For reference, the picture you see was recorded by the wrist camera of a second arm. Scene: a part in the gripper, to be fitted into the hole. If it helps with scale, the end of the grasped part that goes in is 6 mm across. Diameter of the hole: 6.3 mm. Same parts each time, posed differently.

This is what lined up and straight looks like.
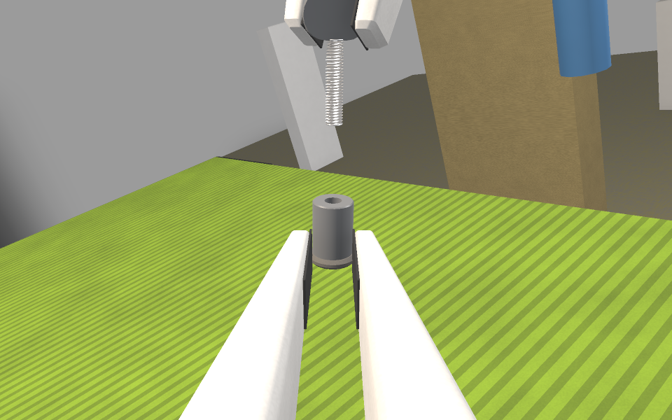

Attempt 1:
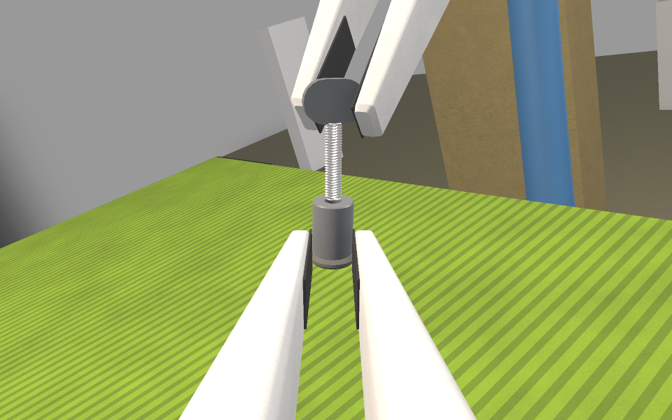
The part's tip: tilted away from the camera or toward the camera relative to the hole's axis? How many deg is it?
0.1° toward
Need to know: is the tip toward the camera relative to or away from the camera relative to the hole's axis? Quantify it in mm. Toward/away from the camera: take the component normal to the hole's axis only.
0.0 mm
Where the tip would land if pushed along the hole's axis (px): (333, 200)
